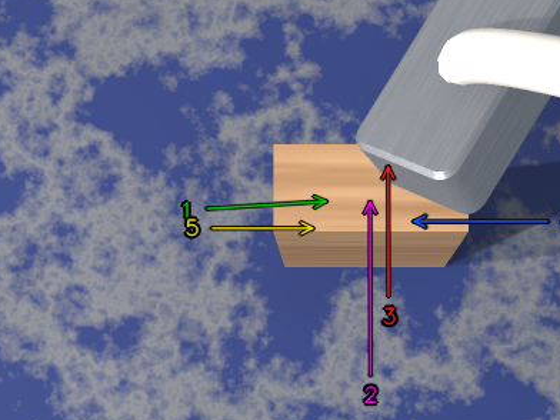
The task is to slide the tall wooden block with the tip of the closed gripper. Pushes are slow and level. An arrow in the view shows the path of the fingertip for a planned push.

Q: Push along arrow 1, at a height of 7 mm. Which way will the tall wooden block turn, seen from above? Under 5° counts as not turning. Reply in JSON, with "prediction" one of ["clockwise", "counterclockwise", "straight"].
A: {"prediction": "clockwise"}
